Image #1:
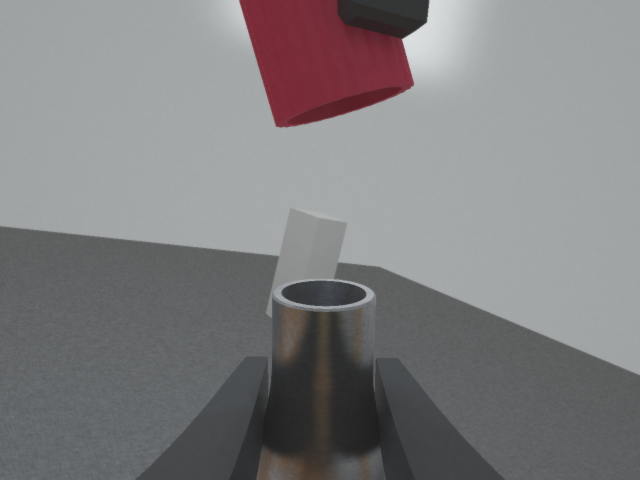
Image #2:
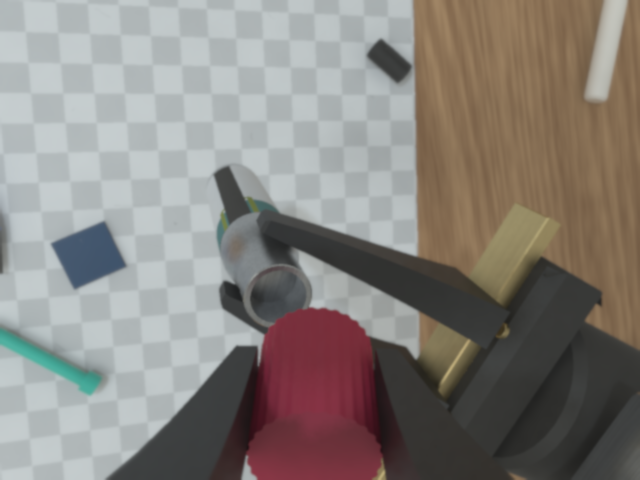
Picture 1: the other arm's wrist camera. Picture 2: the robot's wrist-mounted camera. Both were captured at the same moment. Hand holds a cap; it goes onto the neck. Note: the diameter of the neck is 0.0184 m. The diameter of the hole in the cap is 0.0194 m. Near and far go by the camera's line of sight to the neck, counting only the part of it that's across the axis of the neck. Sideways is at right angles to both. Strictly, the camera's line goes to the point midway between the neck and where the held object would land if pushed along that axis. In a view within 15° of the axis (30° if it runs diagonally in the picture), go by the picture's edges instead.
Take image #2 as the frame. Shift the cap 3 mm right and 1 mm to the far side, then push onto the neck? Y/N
No. That move goes the wrong way. Tilt the cap's back end 17.3° right and 6.2° to the near side, pivoting on its leading end. Move the cap 3 mm left and 1 mm to the far side. Then push it straight on.

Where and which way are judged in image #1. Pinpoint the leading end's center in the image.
[344, 106]

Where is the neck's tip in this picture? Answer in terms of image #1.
[323, 292]

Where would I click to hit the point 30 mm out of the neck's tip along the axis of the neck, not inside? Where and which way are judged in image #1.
[327, 119]

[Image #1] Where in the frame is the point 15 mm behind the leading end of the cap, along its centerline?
[318, 15]

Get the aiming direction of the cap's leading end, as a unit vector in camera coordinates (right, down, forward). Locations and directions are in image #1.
[0.28, 0.96, 0.09]

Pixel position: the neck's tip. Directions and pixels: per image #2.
[278, 297]

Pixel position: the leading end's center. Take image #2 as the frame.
[316, 350]

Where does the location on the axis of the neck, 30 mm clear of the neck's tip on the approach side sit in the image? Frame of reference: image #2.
[302, 354]

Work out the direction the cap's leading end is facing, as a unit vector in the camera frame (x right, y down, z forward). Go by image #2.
[0.01, -0.51, 0.86]

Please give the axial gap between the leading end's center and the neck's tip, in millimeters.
32 mm

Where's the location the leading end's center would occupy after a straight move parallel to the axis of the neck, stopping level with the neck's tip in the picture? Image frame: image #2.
[288, 290]

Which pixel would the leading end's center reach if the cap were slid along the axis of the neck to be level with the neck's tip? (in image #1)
[339, 295]

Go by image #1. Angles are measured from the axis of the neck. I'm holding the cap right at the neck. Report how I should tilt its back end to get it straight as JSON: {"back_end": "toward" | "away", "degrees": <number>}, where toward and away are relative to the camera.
{"back_end": "toward", "degrees": 6.1}

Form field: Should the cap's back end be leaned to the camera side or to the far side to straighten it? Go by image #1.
The back end should be leaned 6.1° to the camera side.
